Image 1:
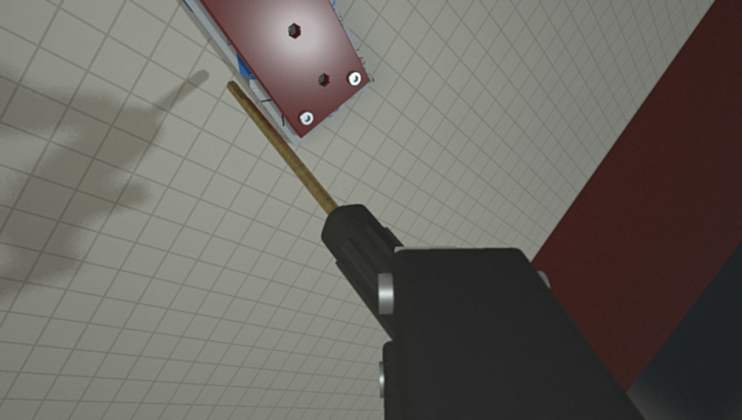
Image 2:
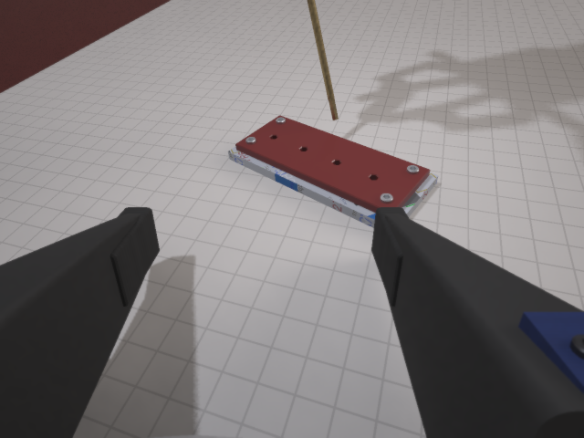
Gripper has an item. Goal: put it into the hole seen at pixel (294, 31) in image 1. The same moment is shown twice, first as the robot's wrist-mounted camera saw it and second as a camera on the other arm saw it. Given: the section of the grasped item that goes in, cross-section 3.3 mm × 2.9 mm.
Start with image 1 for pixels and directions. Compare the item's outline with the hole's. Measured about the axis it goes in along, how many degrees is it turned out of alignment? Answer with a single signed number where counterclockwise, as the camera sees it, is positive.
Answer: -17 degrees
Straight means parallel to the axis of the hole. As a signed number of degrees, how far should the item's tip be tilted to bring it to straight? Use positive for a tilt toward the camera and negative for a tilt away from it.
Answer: -14°
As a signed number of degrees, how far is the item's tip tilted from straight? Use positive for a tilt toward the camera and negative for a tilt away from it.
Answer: +14°
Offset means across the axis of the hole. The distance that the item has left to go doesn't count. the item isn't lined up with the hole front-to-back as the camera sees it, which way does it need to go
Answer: back, away from the camera
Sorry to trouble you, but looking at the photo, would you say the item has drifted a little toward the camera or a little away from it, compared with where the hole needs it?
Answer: toward
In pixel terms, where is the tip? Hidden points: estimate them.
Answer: (231, 84)
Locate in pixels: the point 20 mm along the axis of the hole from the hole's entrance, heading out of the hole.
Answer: (323, 39)
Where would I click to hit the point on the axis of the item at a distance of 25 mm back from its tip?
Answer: (269, 132)
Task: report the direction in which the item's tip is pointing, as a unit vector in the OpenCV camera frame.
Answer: [-0.57, -0.65, 0.49]
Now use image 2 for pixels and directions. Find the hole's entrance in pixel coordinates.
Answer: (303, 148)
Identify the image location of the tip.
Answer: (335, 119)
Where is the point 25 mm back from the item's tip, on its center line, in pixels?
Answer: (324, 67)
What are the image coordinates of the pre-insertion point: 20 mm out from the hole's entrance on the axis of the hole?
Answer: (301, 109)
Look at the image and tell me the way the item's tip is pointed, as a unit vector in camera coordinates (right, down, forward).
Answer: [0.25, 0.85, 0.46]
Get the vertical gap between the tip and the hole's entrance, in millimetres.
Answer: 3
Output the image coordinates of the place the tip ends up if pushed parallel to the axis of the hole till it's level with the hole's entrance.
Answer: (335, 124)
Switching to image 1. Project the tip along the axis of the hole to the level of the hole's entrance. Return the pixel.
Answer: (228, 83)
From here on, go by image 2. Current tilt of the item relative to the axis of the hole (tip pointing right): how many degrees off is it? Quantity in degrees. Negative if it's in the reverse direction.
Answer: +12
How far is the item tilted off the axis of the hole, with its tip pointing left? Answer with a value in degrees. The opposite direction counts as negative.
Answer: -12
